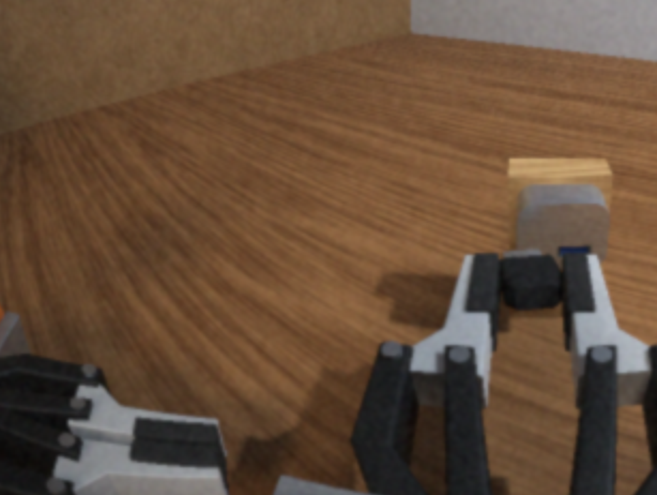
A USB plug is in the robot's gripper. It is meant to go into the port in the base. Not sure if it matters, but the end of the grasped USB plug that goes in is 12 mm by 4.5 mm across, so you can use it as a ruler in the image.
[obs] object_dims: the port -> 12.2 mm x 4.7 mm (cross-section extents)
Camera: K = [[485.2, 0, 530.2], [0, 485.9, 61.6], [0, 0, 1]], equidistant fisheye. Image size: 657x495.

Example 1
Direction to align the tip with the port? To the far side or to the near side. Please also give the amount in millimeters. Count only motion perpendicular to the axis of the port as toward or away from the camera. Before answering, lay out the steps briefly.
Tip at (520, 256), port at (574, 251)
Gap along the axis ≈ 14.0 mm
Pushed straight in, it lands at (520, 233)
Its miss has a component of 24.1 px to the near side
Scale that way ≈ 2.31 px/mm
Offset = 24.1 / 2.31 = 10.4 mm
Final answer: 10.4 mm to the far side
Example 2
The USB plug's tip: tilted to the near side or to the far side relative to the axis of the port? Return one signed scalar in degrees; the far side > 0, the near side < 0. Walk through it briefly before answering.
Tip at (520, 256)
30 mm back along its center line: (536, 296)
If it were straight, that would be at (522, 318)
The difference has a component of 18.4 px to the near side
At about 2.71 px/mm, that's 18.4 / 2.71 = 6.8 mm
Its tail end leans asin(6.8 / 30) = 13° that way, so its tip points to the far side
Final answer: 13
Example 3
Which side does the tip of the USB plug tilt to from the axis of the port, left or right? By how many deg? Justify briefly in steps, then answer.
Tip at (520, 256)
30 mm back along its center line: (536, 296)
If it were straight, that would be at (522, 318)
The difference has a component of 16.8 px right
At about 3.76 px/mm, that's 16.8 / 3.76 = 4.5 mm
Its tail end leans asin(4.5 / 30) = 9° that way, so its tip points left
Final answer: 9° left
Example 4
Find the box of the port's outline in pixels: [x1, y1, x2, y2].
[557, 245, 592, 257]
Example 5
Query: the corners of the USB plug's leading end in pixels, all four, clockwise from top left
(502, 251), (539, 248), (539, 261), (502, 264)
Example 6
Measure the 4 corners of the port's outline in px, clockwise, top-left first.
(558, 246), (592, 245), (591, 256), (557, 257)
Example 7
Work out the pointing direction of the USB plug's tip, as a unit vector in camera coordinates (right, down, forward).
[-0.15, 0.03, 0.99]
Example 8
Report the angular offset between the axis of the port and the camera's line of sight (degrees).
36
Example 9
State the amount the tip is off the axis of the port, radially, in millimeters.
21.0
